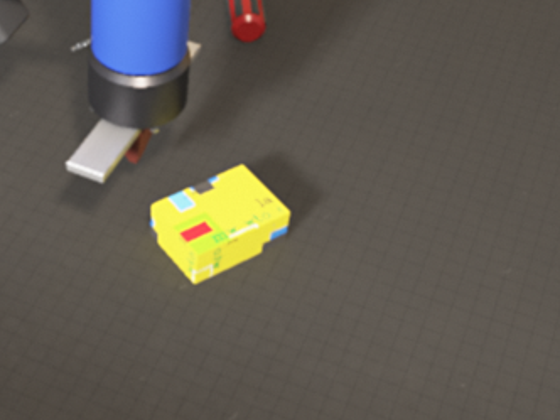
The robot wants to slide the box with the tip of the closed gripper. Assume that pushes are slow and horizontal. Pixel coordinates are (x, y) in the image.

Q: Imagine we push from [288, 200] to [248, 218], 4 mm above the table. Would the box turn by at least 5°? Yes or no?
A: No
